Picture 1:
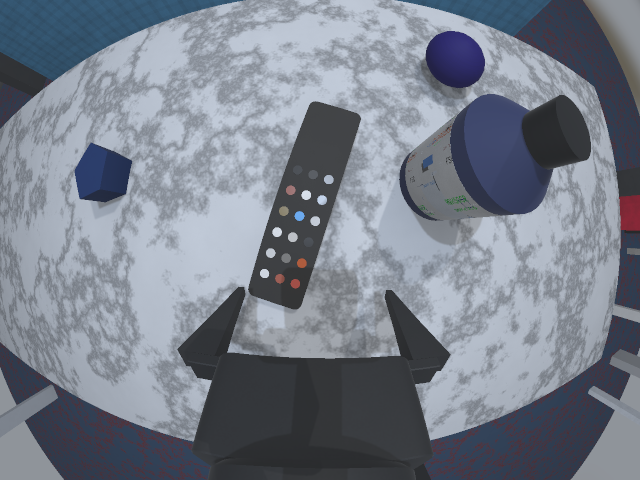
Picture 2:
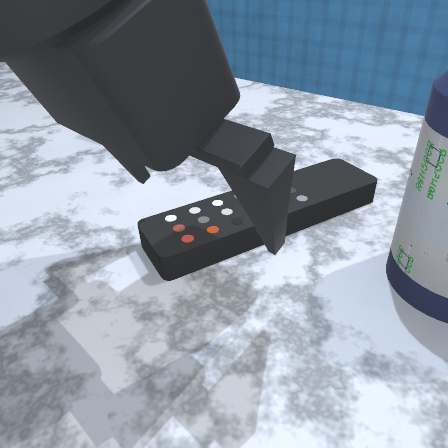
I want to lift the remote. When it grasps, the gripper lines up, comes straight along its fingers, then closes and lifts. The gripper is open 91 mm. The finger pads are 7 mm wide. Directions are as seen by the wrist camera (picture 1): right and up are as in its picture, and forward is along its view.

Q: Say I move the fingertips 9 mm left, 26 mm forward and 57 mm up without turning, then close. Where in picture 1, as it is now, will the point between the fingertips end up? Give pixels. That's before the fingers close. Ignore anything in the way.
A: [303, 208]

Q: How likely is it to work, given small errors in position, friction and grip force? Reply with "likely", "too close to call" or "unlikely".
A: too close to call
